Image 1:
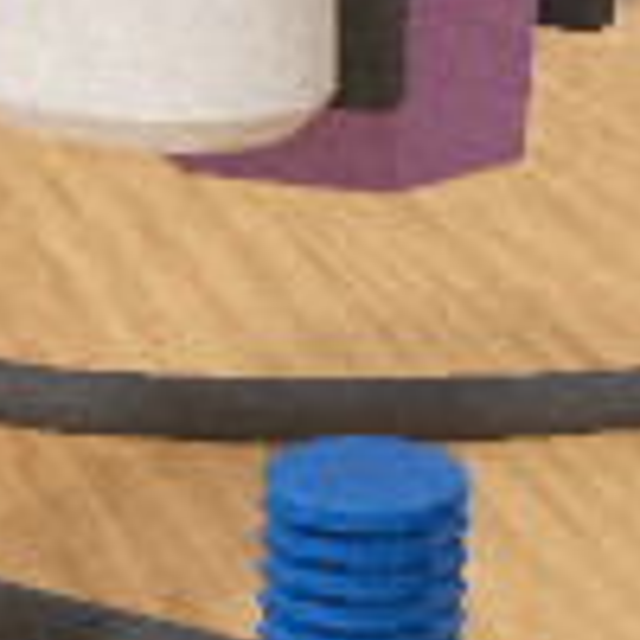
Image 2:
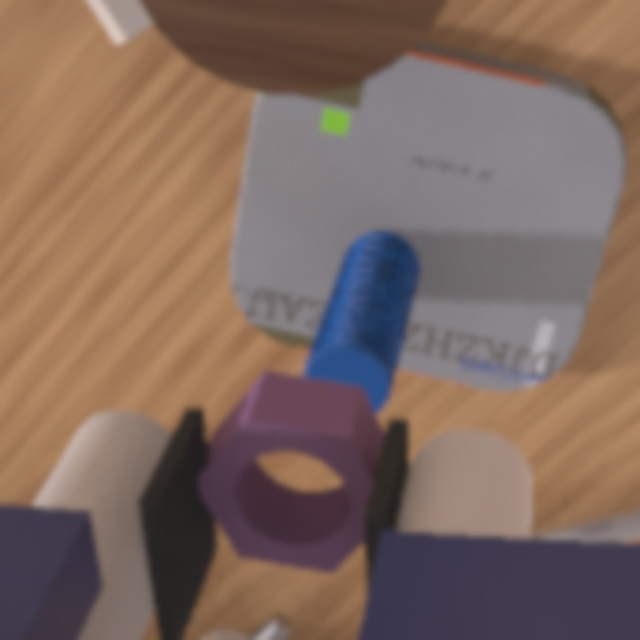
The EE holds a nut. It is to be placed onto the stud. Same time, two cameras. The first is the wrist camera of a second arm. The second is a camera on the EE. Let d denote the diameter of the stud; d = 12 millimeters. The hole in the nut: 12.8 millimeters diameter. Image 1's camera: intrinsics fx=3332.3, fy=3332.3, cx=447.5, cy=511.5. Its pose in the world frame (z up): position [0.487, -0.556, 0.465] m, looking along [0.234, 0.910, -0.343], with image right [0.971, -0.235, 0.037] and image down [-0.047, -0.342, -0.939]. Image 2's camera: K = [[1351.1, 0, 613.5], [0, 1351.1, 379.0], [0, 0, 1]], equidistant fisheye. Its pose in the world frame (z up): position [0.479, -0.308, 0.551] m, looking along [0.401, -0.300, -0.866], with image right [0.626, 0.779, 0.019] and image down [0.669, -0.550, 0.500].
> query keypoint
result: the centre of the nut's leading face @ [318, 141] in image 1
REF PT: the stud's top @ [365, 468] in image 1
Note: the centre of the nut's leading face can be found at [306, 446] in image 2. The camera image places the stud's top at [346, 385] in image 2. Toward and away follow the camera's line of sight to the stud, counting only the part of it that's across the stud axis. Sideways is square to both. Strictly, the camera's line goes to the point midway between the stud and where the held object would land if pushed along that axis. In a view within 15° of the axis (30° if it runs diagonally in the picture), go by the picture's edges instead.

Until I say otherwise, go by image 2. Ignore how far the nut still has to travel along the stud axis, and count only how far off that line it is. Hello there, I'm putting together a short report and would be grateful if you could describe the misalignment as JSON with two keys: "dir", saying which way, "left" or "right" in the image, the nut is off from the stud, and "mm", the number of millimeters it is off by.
{"dir": "left", "mm": 2.4}
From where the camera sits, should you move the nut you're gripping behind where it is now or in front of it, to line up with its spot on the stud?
Behind
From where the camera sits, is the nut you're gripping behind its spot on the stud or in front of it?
In front
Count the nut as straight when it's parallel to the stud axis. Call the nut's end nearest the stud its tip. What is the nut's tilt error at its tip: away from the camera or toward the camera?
The tip is off by 2° toward the camera.
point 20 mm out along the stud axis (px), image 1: [376, 115]
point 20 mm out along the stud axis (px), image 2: [320, 472]
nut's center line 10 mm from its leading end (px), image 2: [292, 498]
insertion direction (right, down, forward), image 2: [-0.02, -0.50, 0.87]
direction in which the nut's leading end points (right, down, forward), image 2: [-0.03, -0.53, 0.85]
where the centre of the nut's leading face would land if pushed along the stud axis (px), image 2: [331, 367]
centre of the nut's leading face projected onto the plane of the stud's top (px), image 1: [310, 468]
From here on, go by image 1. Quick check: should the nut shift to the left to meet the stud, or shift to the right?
It should shift to the right.
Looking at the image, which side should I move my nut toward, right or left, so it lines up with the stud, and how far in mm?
Right, 3.1 mm
